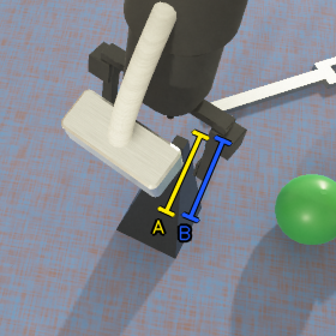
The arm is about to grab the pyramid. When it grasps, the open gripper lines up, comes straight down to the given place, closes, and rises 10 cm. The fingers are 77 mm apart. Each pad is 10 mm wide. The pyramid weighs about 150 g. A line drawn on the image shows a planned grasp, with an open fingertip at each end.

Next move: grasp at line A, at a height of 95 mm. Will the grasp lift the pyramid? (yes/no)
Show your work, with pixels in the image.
Open fingertips: (166, 211) and (200, 135)
Way in: clear.
The fingers overlap it by 25 mm from their tips.
Width at the pads: 20 mm
Once gripped, the pads press on it about 10° from head-on.
Weight: about 150 g
Center of mass: (164, 199), 7 mm horizontally from the middle of where it's gripped
The pads can hold that.
Answer: yes
